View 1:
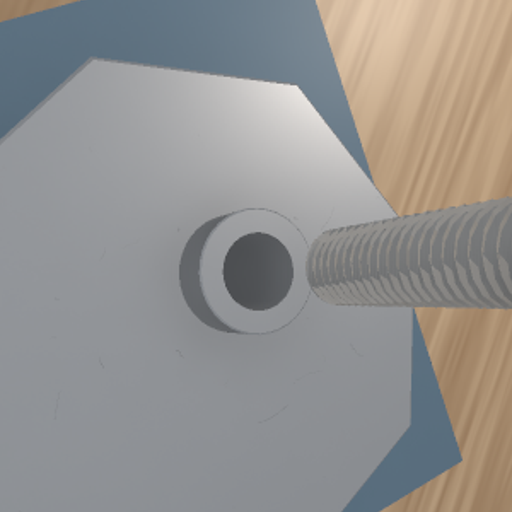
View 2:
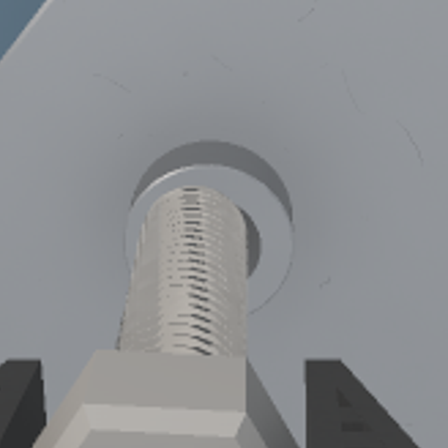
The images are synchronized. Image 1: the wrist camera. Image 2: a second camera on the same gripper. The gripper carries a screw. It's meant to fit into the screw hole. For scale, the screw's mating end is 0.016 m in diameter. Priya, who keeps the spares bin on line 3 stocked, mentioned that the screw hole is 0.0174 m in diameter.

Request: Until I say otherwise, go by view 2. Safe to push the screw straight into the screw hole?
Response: Not yet. Shift the screw 0.2 cm right and 0.9 cm away from the camera. Then push it straight in.
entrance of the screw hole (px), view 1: (258, 271)
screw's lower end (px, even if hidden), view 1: (337, 267)
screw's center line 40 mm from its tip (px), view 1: (487, 255)
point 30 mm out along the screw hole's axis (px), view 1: (333, 264)
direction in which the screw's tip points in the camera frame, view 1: [-0.34, -0.06, 0.94]
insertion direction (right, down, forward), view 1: [-0.35, -0.06, 0.94]
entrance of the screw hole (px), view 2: (207, 246)
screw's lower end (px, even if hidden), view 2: (194, 233)
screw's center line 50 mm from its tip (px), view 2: (175, 405)
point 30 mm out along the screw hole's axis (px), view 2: (199, 327)
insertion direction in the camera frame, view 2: [0.09, -0.34, 0.93]
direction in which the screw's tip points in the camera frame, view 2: [0.09, -0.35, 0.93]
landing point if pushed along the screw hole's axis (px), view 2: (200, 194)
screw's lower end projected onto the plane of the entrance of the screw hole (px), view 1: (295, 270)
